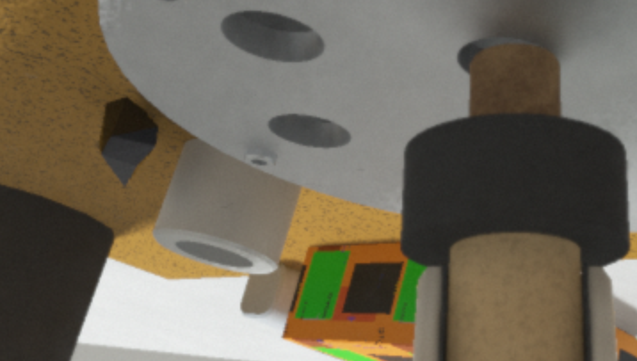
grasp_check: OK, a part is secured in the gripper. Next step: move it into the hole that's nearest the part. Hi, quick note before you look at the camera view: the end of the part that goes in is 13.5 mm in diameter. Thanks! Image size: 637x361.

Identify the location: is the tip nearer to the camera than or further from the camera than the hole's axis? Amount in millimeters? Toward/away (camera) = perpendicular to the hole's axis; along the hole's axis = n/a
nearer, 1 mm
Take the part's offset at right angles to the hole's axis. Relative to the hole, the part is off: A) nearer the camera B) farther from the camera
A
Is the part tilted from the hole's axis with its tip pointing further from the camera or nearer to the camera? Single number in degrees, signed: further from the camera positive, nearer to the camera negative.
-0.8
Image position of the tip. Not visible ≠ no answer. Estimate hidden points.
(515, 63)
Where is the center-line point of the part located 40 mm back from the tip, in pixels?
(515, 330)
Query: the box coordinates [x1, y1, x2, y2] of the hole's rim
[457, 37, 558, 86]
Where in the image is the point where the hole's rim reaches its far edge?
(505, 85)
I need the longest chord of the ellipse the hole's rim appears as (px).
101 px
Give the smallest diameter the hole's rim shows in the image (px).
48 px
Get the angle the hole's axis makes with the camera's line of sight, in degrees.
62.1 deg
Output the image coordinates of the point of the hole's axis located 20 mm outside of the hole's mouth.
(494, 186)
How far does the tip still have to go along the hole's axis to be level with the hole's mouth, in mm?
1 mm
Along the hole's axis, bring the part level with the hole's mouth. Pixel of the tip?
(515, 59)
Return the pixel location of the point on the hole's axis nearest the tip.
(506, 67)
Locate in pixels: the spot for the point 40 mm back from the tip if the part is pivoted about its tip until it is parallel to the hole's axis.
(487, 328)
